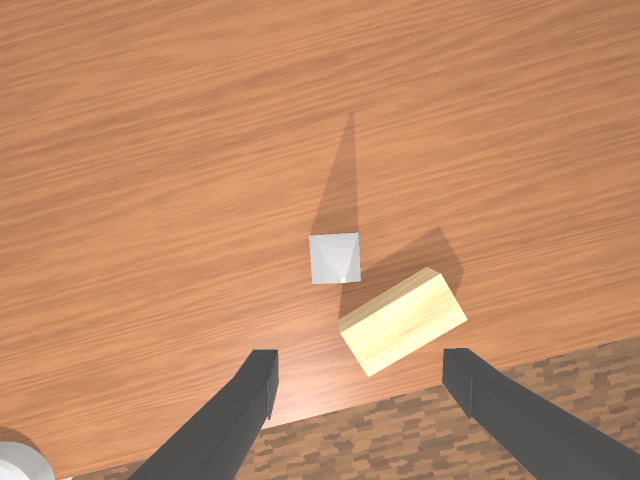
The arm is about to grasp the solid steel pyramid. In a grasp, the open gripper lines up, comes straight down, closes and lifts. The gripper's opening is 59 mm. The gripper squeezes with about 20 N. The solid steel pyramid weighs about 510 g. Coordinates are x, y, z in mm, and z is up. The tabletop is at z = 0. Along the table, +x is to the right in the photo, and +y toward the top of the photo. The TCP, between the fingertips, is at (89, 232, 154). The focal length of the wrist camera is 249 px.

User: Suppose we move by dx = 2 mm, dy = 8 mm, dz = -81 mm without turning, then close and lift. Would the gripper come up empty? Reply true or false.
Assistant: false

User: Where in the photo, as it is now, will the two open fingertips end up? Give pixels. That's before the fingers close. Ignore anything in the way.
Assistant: (300, 282) and (387, 282)

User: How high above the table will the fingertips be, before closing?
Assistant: 73 mm
